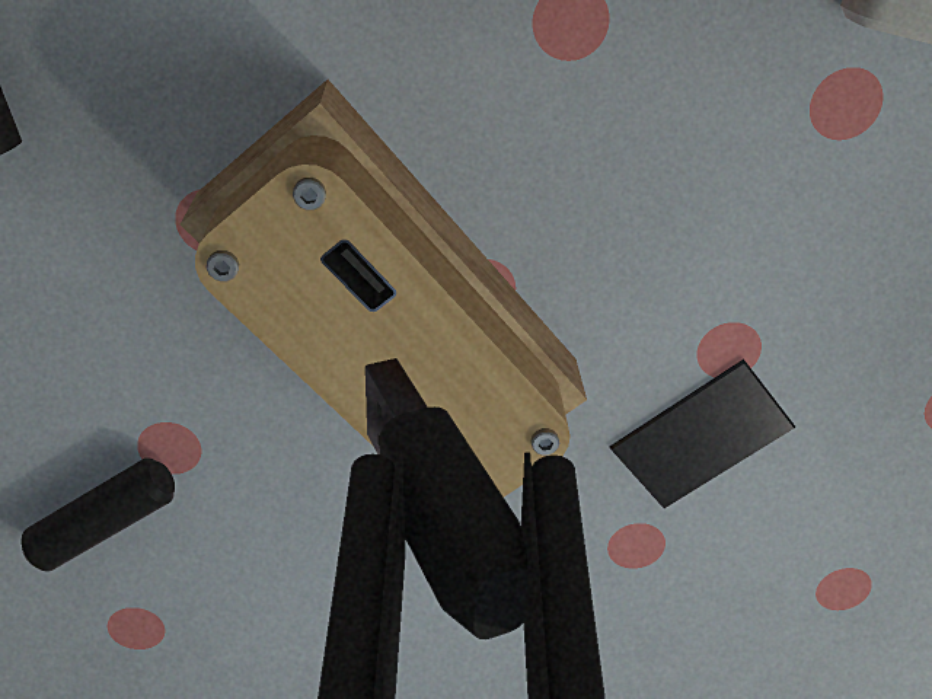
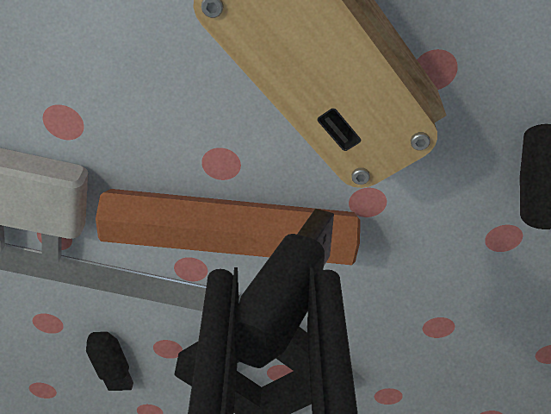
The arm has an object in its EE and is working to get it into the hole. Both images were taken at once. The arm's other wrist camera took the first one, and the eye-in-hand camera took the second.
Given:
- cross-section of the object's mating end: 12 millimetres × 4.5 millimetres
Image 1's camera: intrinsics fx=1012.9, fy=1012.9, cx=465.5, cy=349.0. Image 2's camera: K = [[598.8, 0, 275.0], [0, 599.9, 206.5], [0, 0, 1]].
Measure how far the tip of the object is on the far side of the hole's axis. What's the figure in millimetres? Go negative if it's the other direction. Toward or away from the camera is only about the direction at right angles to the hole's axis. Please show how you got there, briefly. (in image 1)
Image 1: tip at (381, 396), hole at (358, 276)
Image 2: tip at (322, 232), hole at (339, 130)
Let g be the gap along the axis, d the offset away from image 1's camera, and s the offset to the right in image 1
s ≈ 5.0 mm
In image 1 it looks 15.5 mm out along the axis: 0.43 g + 0.9 d - 0.03 s = 15.5
In image 2 it looks 22.4 mm out along the axis: 0.53 g - 0.82 d - 0.22 s = 22.4
Solving: g = 41.0 mm, d = -2.2 mm
Answer: -2.2

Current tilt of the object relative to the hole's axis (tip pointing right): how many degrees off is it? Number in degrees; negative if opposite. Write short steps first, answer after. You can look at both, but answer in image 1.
Tip at (381, 396)
30 mm back along its center line: (472, 552)
If it were straight, that would be at (372, 544)
The difference has a component of 102.1 px right
At about 9.14 px/mm, that's 102.1 / 9.14 = 11.2 mm
Its rear end leans asin(11.2 / 30) = 22° that way, so its tip points left
Answer: -22

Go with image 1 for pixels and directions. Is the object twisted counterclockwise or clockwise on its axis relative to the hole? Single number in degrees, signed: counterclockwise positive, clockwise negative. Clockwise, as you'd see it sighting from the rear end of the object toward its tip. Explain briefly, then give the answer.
Across its tip, its midline runs from (365, 400) to (397, 393)
Matched to the hole, that would run from (369, 408) to (393, 385)
So it's rolled about 39° clockwise
Answer: -39

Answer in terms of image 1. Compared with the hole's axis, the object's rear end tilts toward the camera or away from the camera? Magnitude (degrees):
Away, 4°

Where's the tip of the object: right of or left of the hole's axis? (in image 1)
Right

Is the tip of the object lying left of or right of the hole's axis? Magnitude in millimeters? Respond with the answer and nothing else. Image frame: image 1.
Right, 5.0 mm
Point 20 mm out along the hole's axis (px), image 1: (352, 332)
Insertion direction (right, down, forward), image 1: [-0.04, -0.49, 0.87]
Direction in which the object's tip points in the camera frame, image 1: [-0.40, -0.54, 0.74]
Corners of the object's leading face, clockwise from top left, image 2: (315, 207), (334, 212), (330, 256), (311, 251)
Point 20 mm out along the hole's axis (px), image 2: (342, 172)
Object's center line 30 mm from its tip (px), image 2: (267, 316)
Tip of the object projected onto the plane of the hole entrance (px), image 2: (320, 134)
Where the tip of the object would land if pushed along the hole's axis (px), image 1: (389, 268)

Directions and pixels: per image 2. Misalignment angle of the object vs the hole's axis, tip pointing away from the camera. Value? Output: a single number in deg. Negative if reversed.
9

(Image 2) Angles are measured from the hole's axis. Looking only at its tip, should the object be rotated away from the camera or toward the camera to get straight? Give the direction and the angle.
Toward the camera, 9°

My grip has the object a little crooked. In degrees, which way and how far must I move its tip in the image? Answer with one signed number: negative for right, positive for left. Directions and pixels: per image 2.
20°

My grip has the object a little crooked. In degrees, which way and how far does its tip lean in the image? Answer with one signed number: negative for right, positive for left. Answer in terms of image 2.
-20°
